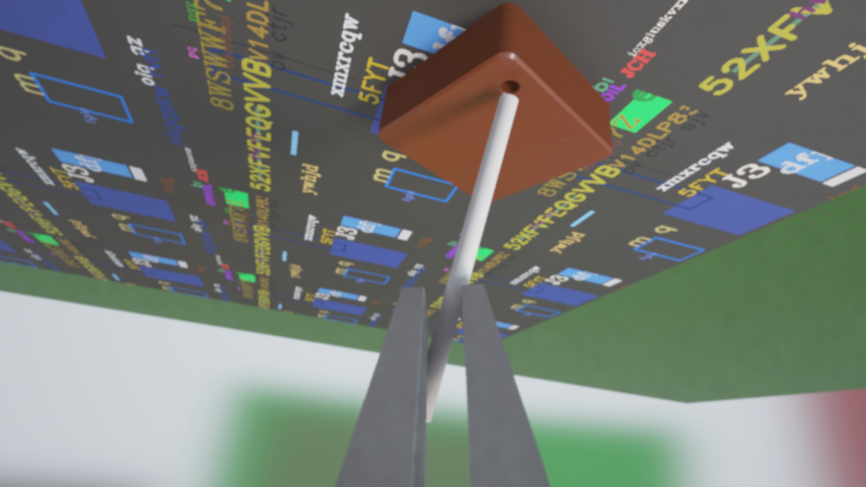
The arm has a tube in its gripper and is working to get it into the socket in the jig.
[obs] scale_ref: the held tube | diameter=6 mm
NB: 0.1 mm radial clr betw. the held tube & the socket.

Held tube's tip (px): (509, 99)
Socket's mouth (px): (509, 88)
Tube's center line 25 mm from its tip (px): (489, 168)
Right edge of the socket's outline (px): (519, 88)
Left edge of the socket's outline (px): (500, 88)
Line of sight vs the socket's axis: 47 degrees
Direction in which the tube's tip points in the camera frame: [0.28, -0.93, 0.23]
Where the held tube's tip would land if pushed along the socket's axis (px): (509, 86)
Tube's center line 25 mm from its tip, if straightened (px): (506, 163)
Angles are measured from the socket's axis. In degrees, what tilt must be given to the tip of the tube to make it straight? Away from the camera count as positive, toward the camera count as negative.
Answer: +9°
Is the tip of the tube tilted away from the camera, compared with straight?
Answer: No
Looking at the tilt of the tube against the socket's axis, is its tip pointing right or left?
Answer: Right
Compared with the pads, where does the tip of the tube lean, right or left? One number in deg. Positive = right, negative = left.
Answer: 18
